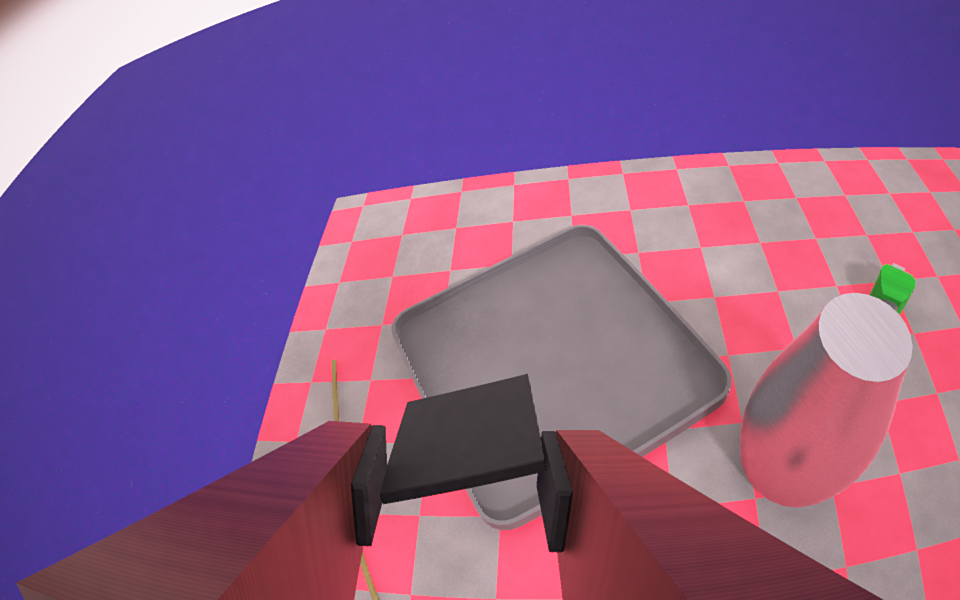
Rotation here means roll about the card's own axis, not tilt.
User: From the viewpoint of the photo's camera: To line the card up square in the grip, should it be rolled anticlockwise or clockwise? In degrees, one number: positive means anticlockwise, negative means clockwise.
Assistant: -17
